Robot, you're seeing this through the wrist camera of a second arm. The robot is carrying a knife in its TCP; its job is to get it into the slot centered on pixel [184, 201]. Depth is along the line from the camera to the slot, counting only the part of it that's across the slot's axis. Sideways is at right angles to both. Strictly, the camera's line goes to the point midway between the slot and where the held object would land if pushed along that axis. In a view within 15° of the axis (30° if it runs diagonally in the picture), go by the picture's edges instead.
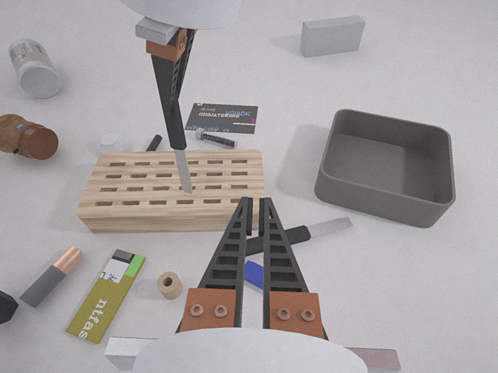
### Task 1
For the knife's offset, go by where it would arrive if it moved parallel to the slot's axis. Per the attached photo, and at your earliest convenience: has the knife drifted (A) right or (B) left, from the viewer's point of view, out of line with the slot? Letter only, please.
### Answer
A

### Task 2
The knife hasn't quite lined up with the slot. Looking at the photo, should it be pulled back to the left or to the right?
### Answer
It should be pulled back to the left.

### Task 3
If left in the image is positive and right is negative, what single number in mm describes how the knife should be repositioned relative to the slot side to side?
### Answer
+5 mm

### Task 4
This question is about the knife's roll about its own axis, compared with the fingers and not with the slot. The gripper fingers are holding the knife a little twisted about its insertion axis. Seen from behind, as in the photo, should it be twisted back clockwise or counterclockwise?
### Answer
Counterclockwise

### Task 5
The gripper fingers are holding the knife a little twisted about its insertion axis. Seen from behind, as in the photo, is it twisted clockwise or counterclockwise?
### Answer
Clockwise

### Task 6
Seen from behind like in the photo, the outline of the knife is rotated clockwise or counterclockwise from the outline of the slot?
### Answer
clockwise

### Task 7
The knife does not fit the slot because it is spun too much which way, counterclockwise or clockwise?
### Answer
clockwise

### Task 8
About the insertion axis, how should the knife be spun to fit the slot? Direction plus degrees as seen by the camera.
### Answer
CCW 30°

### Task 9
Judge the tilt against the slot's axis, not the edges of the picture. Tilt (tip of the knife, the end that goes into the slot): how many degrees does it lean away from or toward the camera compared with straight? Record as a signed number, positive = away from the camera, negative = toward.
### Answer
-24°

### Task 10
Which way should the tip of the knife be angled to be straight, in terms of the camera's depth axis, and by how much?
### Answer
Away from the camera, 24°

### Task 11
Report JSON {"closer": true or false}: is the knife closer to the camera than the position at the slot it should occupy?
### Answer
{"closer": false}
